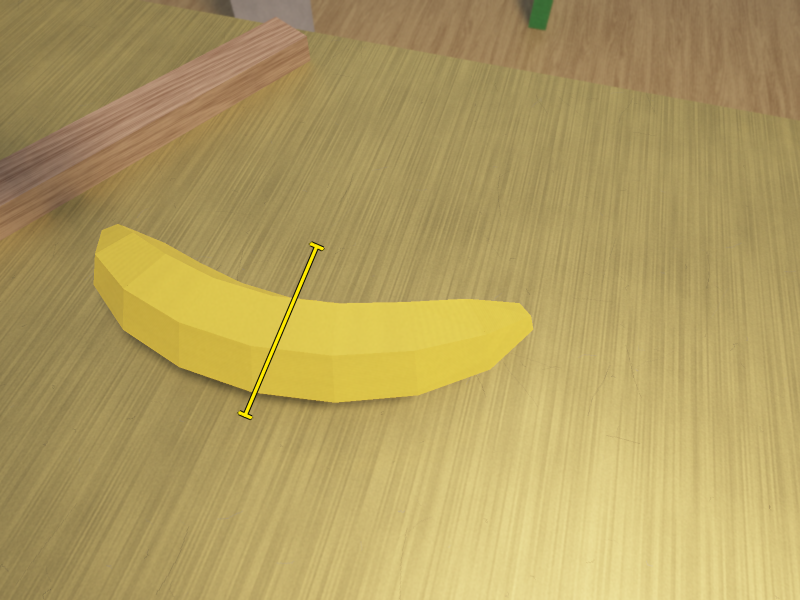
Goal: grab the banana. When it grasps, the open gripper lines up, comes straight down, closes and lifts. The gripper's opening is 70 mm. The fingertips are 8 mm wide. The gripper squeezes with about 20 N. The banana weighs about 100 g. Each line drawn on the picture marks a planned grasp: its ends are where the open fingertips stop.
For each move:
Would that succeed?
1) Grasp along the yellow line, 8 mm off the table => Yes.
